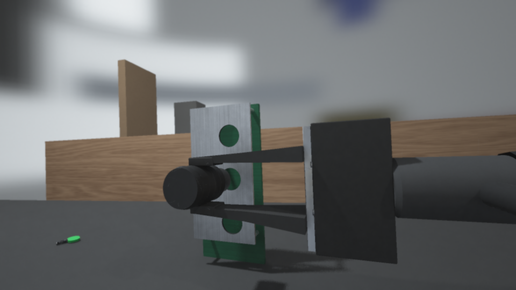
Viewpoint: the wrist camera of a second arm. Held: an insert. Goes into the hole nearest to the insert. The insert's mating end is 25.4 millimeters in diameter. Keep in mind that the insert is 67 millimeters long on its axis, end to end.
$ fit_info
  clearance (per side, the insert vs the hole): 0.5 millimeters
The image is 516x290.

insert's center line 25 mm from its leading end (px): (207, 182)
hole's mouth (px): (230, 179)
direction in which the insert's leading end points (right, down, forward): [0.32, 0.04, 0.95]
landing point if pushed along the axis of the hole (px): (230, 176)
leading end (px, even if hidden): (220, 180)

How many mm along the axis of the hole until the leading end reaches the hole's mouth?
Unclear from this far: roughly 8 to 36 mm. A closer look would help.
